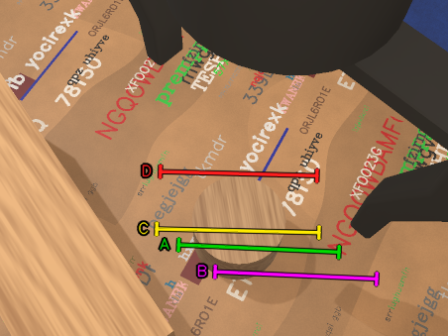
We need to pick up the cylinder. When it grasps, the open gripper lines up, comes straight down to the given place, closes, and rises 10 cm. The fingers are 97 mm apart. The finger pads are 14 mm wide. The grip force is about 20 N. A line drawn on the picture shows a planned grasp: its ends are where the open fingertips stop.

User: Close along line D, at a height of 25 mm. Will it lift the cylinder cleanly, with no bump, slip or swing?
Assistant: No.
